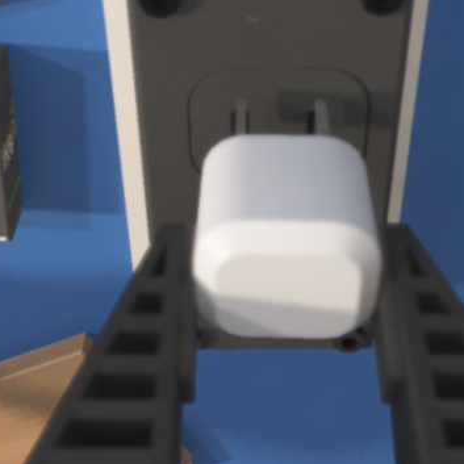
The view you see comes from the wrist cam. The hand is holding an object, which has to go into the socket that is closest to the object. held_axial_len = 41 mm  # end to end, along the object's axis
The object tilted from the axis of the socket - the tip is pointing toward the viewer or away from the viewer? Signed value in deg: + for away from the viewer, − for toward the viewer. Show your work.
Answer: If it were straight, the object would be seen about 34° from end-on
It's seen about 33° from end-on
Its rear end leans 34 - 33 = 1° toward the viewer, so its tip points away from the viewer
Answer: 1
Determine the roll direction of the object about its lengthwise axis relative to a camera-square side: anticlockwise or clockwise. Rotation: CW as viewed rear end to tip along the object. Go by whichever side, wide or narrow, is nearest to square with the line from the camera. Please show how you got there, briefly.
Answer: Across its tip, its midline runs from (236, 114) to (324, 115)
Square to the camera, that would run from (237, 116) to (324, 113)
So it's rolled about 3° clockwise
Answer: Clockwise
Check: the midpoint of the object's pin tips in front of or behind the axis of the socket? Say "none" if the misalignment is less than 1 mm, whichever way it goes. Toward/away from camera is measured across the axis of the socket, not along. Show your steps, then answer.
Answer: Tip at (280, 114), socket at (278, 130)
Gap along the axis ≈ 3.5 mm
Pushed straight in, it lands at (279, 103)
Its miss has a component of 27.3 px toward the viewer
Scale that way ≈ 4.92 px/mm
Offset = 27.3 / 4.92 = 5.5 mm
Answer: In front
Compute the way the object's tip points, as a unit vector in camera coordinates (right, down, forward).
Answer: [0.03, -0.55, 0.84]
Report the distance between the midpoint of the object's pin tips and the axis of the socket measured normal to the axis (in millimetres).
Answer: 5.6
